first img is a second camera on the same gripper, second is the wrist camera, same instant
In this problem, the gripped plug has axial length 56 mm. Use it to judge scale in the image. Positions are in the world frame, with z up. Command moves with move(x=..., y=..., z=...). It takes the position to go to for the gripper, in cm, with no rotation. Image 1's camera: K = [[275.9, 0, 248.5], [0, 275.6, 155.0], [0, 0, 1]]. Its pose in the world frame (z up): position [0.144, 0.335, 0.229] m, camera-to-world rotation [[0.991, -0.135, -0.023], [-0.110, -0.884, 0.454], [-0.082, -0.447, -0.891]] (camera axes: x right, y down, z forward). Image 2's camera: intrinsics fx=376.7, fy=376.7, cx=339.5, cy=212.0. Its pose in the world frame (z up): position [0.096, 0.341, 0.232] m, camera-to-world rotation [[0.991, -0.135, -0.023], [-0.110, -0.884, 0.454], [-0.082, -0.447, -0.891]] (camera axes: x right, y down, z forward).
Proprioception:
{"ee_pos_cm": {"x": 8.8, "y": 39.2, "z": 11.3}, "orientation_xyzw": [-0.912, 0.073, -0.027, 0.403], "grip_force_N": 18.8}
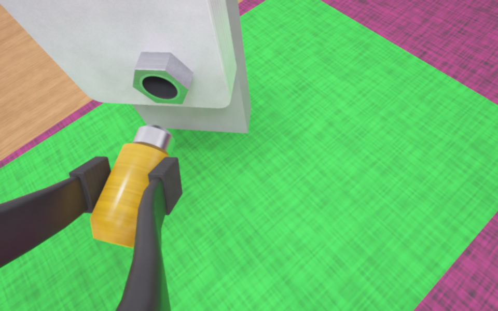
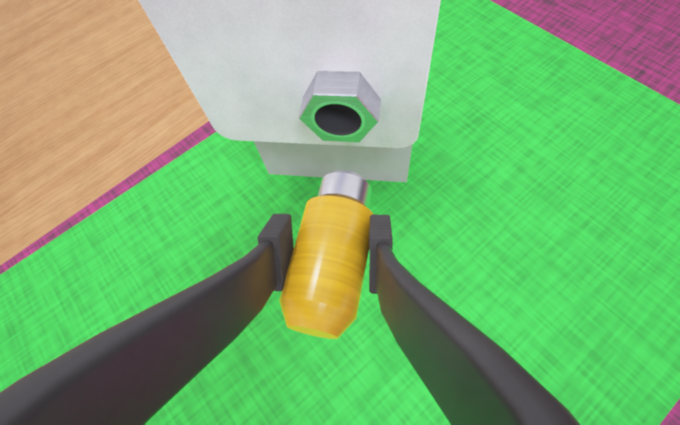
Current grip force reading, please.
18.8 N
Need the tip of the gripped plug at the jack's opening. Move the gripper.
move(x=8.7, y=42.1, z=11.3)
